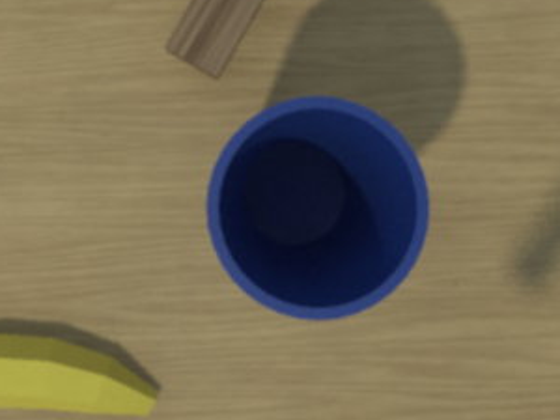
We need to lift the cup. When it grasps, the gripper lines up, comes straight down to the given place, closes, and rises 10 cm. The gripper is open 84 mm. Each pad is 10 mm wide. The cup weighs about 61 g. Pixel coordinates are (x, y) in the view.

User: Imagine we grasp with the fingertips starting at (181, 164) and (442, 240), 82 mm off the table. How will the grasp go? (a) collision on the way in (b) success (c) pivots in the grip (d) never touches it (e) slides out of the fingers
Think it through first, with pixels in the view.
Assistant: Way in: clear.
The fingers overlap it by 28 mm from their tips.
Width at the pads: 62 mm
Once gripped, the pads press on it about 5° from head-on.
Weight: about 61 g
Center of mass: (303, 199), 1 mm horizontally from the middle of where it's gripped
The pads can hold that.
Answer: b
